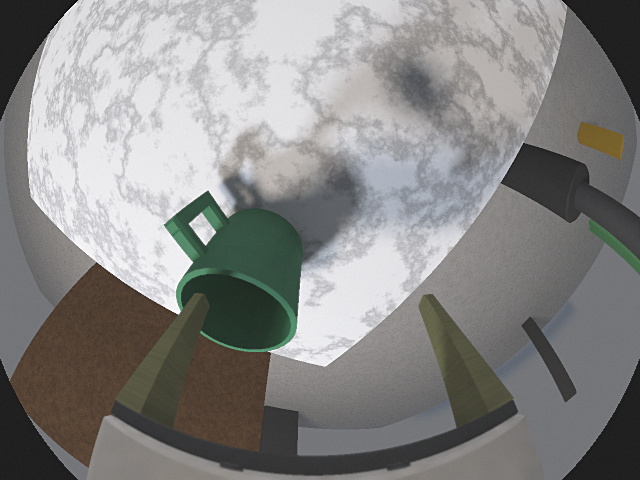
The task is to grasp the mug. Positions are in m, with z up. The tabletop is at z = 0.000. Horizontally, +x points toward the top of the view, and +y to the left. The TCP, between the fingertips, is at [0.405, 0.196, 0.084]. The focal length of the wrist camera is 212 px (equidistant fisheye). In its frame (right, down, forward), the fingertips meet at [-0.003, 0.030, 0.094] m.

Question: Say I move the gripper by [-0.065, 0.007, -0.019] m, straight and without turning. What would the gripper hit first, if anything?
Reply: The mug
